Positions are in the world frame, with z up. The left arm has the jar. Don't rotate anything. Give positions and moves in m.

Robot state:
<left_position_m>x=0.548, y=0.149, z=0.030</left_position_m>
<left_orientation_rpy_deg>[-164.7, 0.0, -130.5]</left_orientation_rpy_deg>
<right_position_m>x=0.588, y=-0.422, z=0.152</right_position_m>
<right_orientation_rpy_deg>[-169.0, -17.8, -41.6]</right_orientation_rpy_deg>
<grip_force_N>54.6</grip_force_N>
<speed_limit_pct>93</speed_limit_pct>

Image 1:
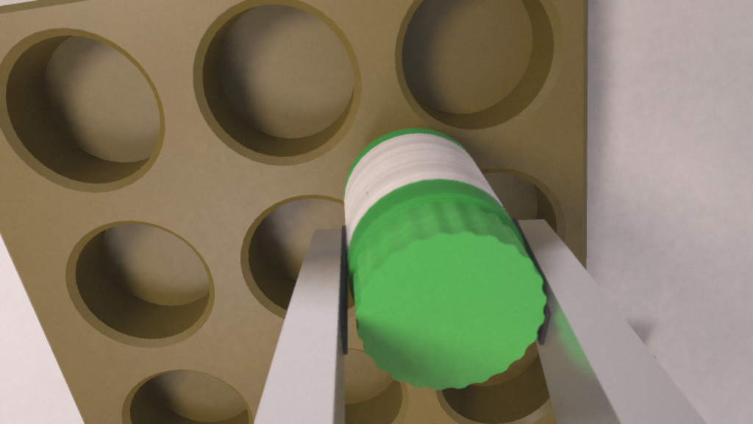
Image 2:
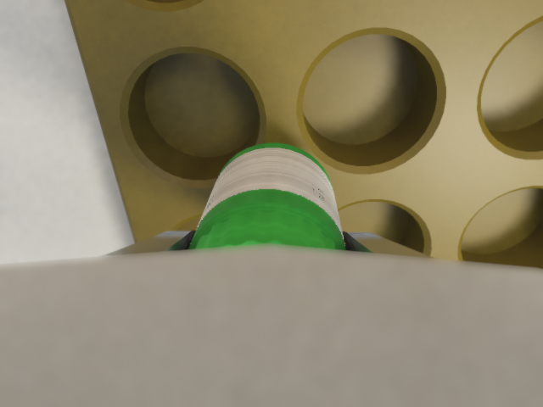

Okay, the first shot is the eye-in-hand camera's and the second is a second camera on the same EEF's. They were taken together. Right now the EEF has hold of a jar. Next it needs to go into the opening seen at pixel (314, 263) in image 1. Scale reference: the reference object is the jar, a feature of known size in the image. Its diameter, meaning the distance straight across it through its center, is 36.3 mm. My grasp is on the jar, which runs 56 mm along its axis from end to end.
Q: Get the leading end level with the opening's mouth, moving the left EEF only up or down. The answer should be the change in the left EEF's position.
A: x=0.000, y=0.000, z=-0.010
